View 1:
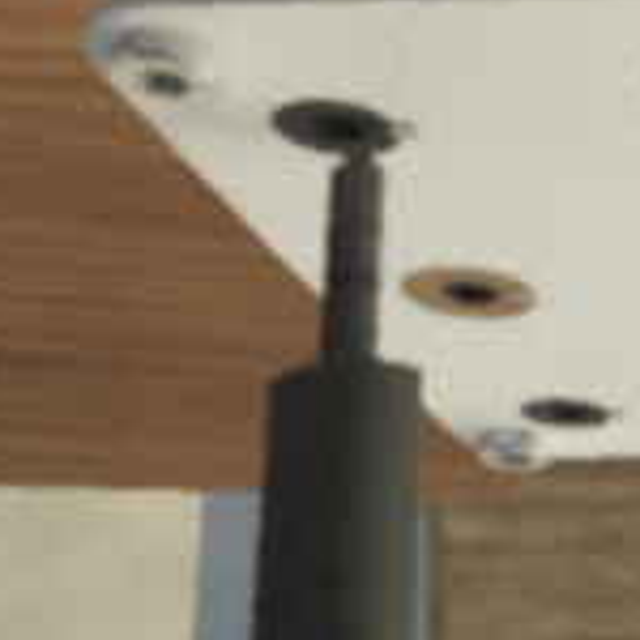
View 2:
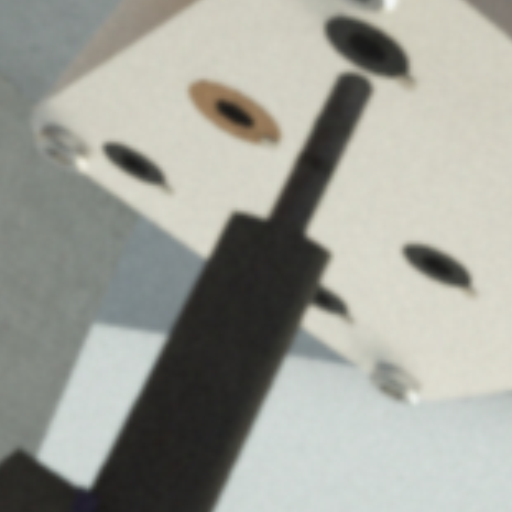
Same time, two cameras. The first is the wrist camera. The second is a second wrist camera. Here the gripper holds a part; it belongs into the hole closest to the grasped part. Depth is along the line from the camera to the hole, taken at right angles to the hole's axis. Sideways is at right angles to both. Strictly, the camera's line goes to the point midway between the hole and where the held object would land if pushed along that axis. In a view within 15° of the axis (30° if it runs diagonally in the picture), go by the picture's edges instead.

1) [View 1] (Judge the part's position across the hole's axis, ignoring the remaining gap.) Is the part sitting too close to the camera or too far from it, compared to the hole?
Too far
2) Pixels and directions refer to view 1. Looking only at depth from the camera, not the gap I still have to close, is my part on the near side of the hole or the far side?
It's on the far side.
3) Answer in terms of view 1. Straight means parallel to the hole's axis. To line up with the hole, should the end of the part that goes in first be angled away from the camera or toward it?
away
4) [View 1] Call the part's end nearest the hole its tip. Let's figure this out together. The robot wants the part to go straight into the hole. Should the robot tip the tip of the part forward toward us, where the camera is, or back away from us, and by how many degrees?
Back away from us, 3 degrees.
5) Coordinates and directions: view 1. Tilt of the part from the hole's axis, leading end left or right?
left
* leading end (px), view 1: [357, 164]
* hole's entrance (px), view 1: [336, 128]
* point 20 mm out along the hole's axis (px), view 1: [250, 434]
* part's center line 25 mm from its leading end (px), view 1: [337, 569]
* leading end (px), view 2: [358, 77]
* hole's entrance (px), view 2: [366, 47]
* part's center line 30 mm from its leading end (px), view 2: [180, 442]
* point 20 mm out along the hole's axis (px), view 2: [235, 254]
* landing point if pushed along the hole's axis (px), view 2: [369, 60]
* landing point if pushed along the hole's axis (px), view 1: [364, 139]
